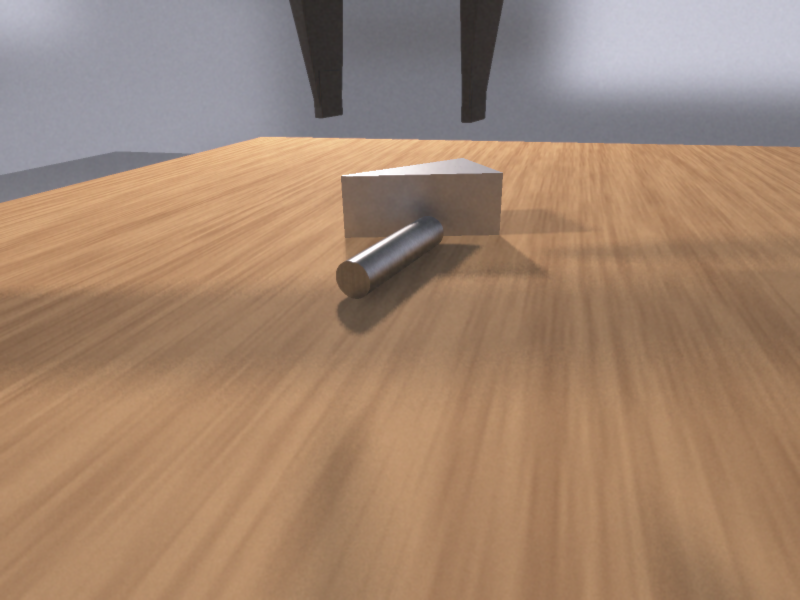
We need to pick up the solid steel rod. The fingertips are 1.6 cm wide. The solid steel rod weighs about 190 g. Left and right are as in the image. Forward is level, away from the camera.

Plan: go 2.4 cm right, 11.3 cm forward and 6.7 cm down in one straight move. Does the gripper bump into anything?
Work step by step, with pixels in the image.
Path of the gripper's tip: [396, 118] to [433, 200]
Height above the table: 7.8 cm to 1.1 cm
After 8.1 cm, a finger hits the triangular solid steel block at [483, 173].
Answer: Yes
